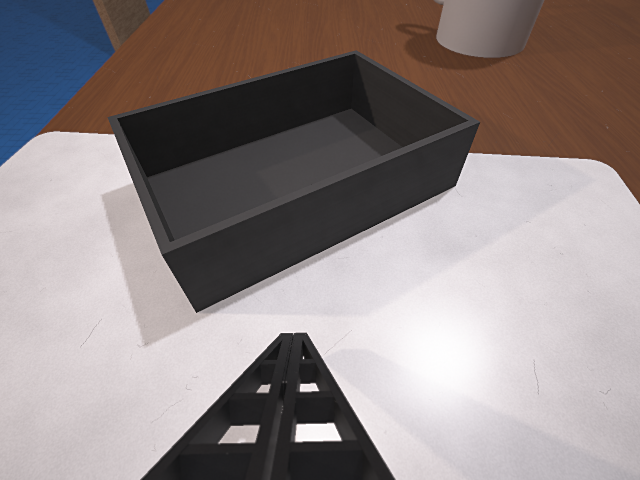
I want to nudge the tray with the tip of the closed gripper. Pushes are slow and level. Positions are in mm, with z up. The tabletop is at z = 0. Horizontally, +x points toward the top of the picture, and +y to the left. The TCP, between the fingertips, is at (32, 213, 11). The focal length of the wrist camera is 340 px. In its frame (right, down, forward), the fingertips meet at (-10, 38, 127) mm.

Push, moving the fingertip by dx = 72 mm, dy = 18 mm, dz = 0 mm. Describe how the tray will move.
It slides, and turns clockwise by about 15° (seen from above).

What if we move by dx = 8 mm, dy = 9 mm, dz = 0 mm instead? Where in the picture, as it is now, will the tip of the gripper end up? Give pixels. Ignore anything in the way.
(272, 320)
